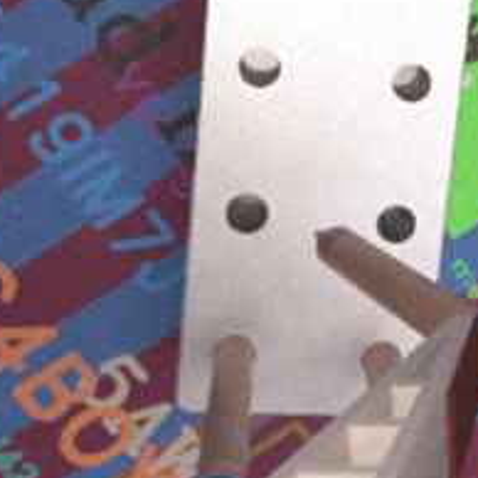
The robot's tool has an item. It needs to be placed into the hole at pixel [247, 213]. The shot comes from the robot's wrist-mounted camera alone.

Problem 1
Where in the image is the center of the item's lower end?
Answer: (316, 232)

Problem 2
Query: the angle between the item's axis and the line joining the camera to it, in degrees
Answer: 21°

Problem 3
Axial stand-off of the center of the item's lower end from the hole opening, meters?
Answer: Hard to tell from nearly end-on: probably 0.0070 to 0.0330 m. A side view would settle it.

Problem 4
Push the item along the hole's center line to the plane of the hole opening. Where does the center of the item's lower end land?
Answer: (313, 209)

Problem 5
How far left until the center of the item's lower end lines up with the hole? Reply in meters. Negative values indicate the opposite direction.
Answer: 0.0124

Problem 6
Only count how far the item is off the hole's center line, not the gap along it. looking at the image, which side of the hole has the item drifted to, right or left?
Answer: right

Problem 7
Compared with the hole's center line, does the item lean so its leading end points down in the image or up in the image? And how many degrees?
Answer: down, 1°

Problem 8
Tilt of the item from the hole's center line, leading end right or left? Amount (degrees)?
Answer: left, 16°
